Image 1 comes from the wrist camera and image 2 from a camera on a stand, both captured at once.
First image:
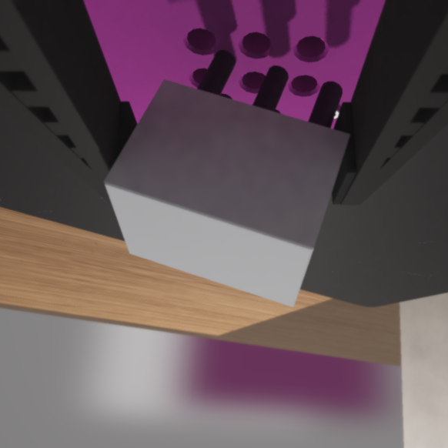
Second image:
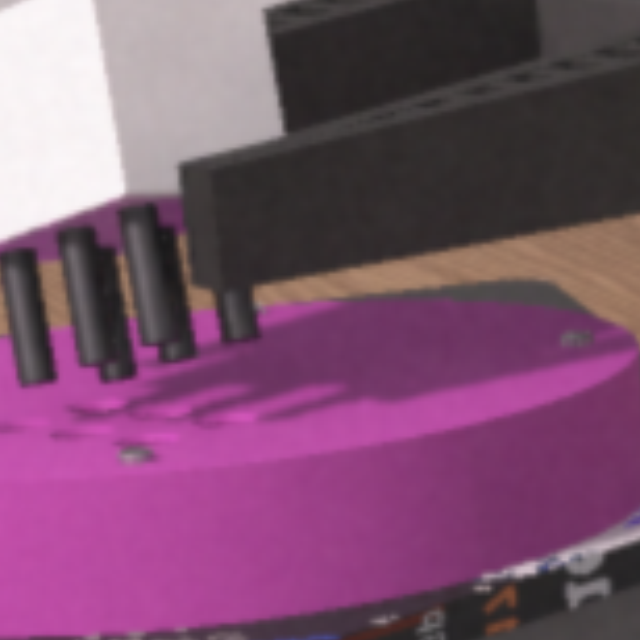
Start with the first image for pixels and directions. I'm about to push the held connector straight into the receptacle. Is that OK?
No. Tilt the held connector's tail end 15° right and 9° farther from the camera, pivoting on its leading end. Shift the held connector 5 mm left. Then slide it straight in.
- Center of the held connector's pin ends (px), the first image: [275, 96]
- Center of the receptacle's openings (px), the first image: [255, 65]
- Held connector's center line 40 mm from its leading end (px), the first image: [213, 240]
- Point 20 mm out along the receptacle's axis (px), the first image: [250, 141]
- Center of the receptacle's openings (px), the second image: [121, 422]
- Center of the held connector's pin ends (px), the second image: [139, 361]
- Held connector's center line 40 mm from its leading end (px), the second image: [83, 39]
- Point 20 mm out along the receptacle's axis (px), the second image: [100, 261]
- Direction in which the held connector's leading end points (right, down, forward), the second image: [0.18, 0.98, -0.04]
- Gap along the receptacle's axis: 8 mm
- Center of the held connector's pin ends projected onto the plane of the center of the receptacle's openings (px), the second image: [147, 425]
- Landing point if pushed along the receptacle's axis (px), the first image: [277, 67]
